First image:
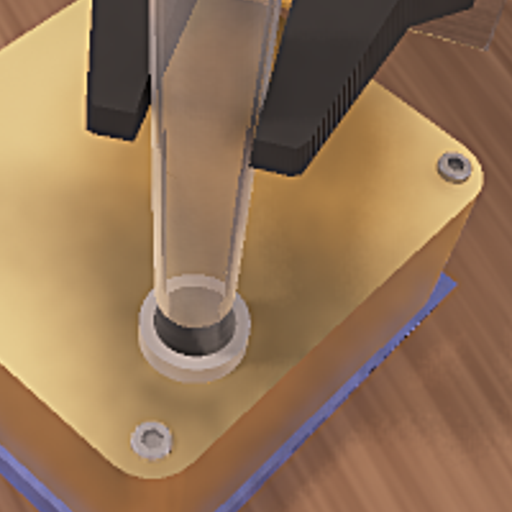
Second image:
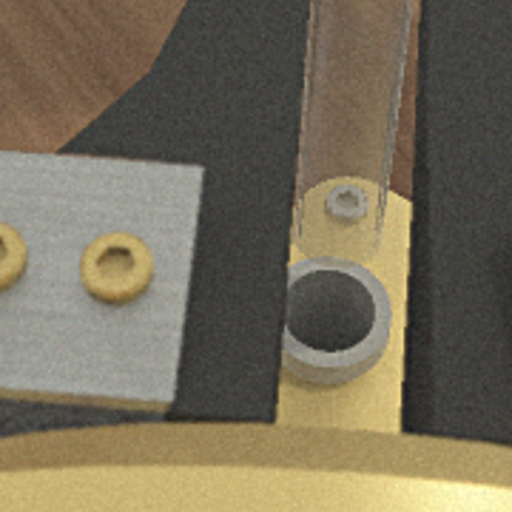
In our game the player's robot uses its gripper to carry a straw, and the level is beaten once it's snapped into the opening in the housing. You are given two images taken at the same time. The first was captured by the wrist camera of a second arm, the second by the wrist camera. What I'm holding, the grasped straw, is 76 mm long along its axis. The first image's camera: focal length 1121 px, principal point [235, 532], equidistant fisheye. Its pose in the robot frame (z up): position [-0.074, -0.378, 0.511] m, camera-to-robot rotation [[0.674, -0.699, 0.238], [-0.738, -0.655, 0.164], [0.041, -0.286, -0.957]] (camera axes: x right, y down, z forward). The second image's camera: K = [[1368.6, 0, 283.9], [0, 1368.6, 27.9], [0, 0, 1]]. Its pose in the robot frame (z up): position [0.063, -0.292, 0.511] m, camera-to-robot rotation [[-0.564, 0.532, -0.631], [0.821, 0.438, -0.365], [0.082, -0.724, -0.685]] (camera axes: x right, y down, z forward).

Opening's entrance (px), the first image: [195, 320]
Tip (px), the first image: [195, 290]
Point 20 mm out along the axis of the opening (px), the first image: [207, 232]
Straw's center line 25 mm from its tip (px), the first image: [201, 196]
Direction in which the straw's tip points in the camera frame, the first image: [-0.06, 0.18, 0.98]
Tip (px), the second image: [337, 235]
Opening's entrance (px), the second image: [328, 309]
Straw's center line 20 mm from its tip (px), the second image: [351, 98]
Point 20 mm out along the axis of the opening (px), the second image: [339, 211]
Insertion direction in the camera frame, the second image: [-0.03, 0.67, 0.74]
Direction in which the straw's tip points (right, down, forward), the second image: [-0.05, 0.80, 0.60]
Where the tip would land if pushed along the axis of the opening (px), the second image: [331, 290]
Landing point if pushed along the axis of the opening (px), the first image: [189, 337]
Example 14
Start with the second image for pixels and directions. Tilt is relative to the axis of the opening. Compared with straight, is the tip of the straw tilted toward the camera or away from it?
The tip is tilted 10° toward the camera.
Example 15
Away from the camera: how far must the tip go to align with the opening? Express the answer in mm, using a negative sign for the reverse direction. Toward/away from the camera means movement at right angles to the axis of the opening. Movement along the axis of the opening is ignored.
-3
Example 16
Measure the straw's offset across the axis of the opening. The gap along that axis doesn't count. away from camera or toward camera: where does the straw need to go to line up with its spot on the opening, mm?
toward camera, 3 mm
